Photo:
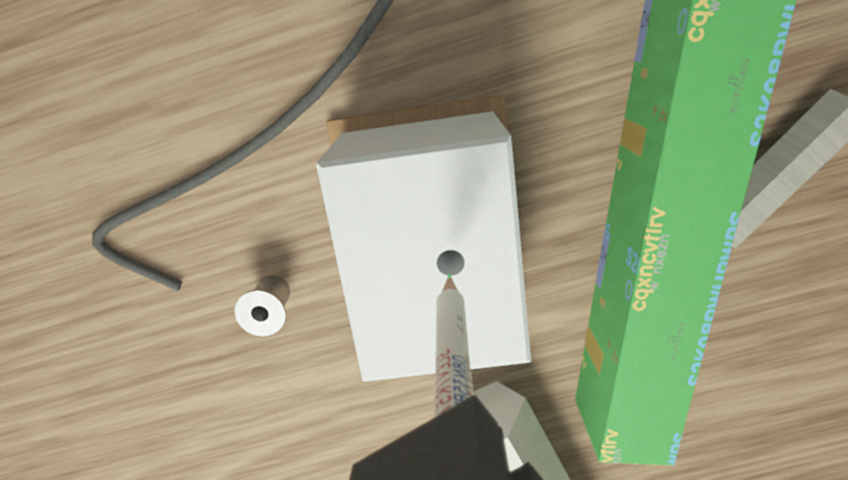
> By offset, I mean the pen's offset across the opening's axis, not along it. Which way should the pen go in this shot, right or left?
It should go right.
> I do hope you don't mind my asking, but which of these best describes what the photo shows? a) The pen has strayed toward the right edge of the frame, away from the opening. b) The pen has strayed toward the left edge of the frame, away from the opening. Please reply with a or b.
b
